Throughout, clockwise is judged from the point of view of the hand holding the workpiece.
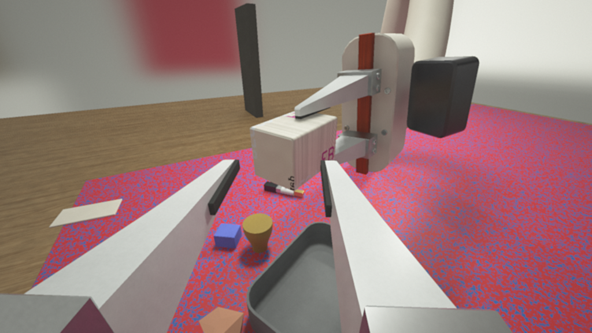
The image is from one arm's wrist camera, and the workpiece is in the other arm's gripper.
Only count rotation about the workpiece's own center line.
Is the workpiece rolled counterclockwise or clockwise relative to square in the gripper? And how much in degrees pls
5° counterclockwise
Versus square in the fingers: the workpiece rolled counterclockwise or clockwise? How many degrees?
5° counterclockwise
